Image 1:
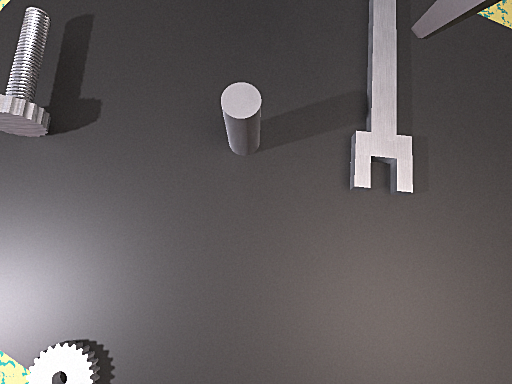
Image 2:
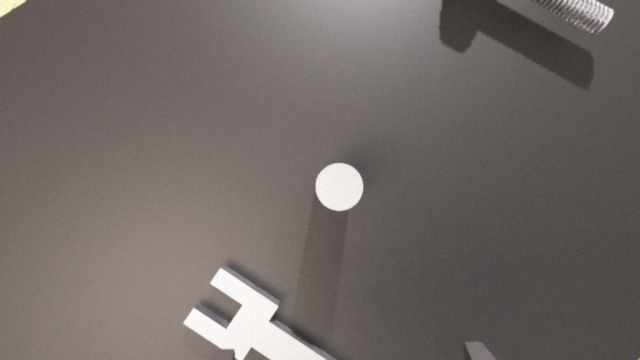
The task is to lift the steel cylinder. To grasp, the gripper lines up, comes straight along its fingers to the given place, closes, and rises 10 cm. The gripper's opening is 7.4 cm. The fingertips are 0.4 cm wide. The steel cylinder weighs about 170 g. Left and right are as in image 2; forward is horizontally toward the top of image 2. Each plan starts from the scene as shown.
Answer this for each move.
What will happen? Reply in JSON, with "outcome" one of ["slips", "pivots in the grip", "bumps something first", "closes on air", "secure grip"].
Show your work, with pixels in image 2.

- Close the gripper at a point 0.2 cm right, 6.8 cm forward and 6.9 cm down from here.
Open fingertips: (265, 153) and (416, 150)
Their height above the table: 4.9 cm
Way in: clear.
The fingers overlap it by 0.9 cm from their tips.
They meet a corner or a slope.
That's too steep for friction to hold.
Answer: {"outcome": "slips"}

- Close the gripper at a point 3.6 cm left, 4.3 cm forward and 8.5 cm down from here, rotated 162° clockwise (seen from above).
Open fingertips: (202, 222) and (334, 177)
Their height above the table: 3.2 cm
Way in: a finger hits the steel cylinder at (331, 165).
Answer: {"outcome": "bumps something first"}

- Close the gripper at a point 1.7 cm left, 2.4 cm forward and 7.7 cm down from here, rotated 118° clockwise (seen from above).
Open fingertips: (270, 304) and (336, 175)
Their height above the table: 4.1 cm
Way in: a finger hits the steel cylinder at (325, 168).
Answer: {"outcome": "bumps something first"}

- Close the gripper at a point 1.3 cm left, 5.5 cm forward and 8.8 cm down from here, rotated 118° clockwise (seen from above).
Open fingertips: (279, 239) and (342, 116)
Their height above the table: 3.0 cm
Way in: clear.
Between the pads: nothing. They close 0.2 cm to the side of it.
Answer: {"outcome": "closes on air"}

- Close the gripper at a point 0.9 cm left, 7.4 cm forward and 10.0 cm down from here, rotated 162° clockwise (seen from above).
Open fingertips: (256, 165) and (379, 123)
Their height above the table: 1.7 cm
Way in: clear.
Between the pads: nothing. They close 1.5 cm to the side of it.
Answer: {"outcome": "closes on air"}
